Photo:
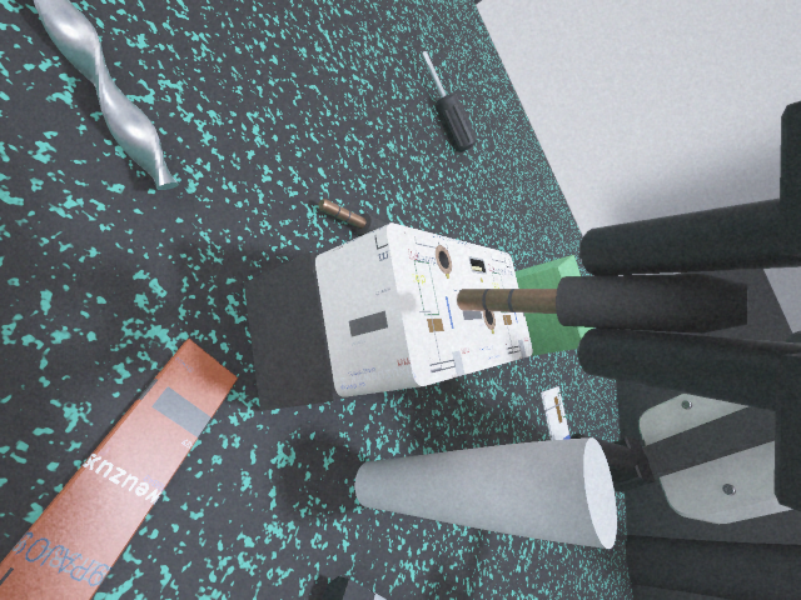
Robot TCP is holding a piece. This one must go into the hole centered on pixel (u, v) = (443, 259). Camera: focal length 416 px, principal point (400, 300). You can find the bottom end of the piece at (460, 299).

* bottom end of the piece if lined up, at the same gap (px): (477, 248)

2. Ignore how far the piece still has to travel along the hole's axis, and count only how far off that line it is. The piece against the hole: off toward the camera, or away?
toward the camera

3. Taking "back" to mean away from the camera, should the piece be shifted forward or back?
back

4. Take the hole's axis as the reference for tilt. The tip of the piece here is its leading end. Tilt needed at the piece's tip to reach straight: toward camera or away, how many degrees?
Toward, 7°

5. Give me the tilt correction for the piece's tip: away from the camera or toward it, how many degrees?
Toward the camera, 7°

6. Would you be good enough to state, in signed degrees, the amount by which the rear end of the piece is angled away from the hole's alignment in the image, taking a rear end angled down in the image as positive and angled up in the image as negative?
+13°

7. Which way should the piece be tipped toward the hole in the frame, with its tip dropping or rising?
dropping

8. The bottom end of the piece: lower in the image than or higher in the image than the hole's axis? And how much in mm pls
lower, 13.8 mm

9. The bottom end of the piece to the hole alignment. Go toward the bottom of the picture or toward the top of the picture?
up
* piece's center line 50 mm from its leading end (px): (659, 302)
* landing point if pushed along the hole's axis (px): (422, 309)
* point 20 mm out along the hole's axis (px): (495, 242)
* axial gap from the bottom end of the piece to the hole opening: 13.6 mm
